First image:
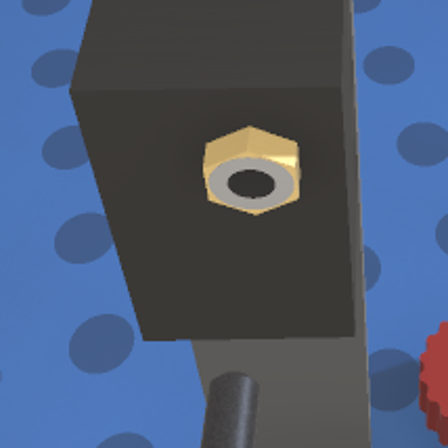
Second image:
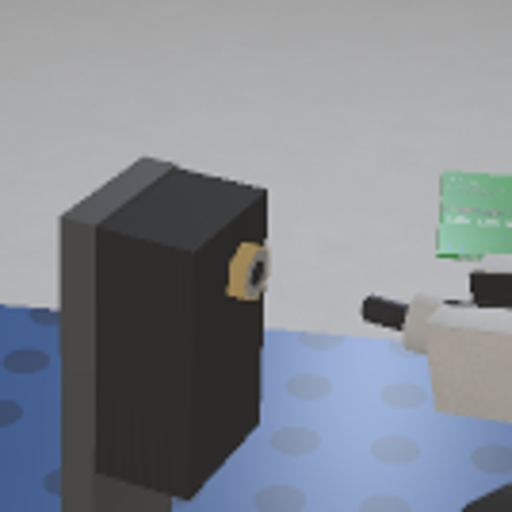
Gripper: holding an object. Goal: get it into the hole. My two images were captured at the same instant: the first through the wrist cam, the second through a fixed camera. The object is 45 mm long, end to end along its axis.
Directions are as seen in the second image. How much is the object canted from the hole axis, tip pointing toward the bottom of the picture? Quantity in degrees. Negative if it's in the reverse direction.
-0.6
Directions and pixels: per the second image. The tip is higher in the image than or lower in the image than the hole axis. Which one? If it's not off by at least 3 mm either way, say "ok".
ok
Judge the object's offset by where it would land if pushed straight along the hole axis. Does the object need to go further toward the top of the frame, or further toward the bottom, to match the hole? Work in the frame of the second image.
Further toward the top
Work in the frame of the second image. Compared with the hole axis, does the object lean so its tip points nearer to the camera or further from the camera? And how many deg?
Further, 1.0°
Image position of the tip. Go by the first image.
(235, 380)
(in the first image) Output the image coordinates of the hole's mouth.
(251, 184)
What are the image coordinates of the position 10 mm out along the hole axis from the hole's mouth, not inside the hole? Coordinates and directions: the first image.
(244, 254)
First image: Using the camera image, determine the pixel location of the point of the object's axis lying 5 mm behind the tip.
(229, 425)
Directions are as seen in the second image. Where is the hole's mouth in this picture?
(257, 273)
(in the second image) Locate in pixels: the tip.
(365, 307)
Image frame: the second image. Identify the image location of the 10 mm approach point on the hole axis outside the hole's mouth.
(300, 284)
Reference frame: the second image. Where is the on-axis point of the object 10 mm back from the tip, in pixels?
(409, 319)
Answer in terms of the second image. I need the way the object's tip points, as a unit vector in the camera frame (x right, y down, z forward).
[-0.92, -0.18, 0.35]
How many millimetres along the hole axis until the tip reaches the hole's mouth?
25 mm
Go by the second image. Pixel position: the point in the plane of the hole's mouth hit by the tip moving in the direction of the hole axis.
(257, 279)
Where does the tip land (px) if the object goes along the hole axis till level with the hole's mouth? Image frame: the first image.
(253, 190)
